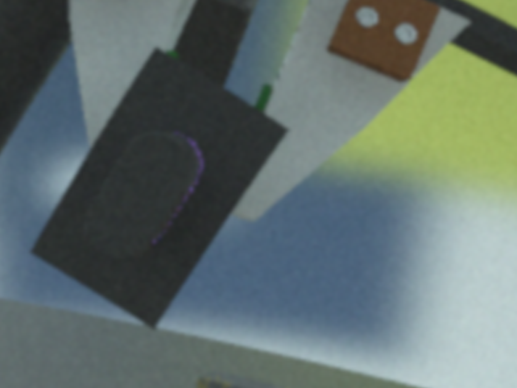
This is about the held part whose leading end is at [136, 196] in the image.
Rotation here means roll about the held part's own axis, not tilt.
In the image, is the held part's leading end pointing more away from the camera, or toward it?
toward

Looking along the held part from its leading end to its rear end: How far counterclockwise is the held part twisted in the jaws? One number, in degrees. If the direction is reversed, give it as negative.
-12.9

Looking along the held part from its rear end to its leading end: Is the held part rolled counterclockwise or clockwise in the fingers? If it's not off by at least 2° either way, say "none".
counterclockwise

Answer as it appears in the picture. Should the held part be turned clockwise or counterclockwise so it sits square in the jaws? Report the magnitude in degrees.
12.9° counterclockwise
